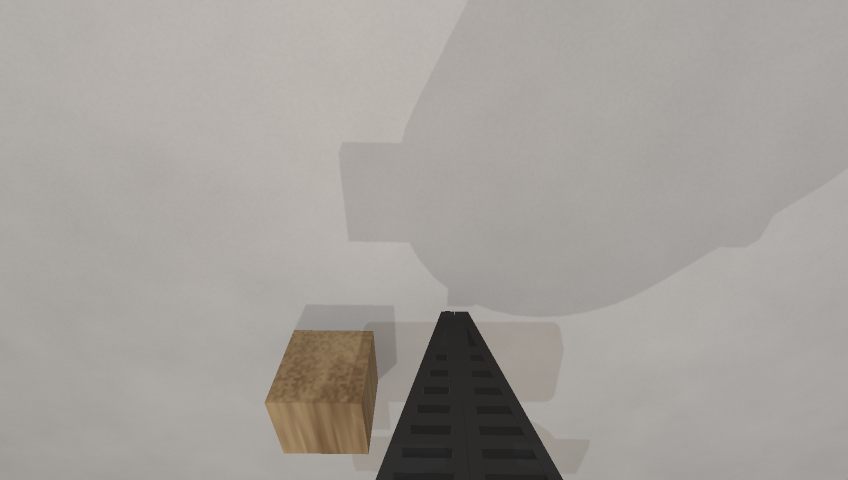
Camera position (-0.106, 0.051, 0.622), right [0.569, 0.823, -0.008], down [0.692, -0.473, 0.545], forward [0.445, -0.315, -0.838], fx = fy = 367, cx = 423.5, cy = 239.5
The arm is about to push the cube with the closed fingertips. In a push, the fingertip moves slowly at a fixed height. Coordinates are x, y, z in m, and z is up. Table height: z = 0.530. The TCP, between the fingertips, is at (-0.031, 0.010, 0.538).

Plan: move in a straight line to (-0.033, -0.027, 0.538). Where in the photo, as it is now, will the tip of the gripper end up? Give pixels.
(361, 361)

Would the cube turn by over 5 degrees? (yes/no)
yes

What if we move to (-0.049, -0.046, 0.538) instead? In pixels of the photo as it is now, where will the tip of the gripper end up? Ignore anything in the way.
(288, 355)

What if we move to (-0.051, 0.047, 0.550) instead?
(545, 245)

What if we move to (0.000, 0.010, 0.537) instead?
(500, 371)
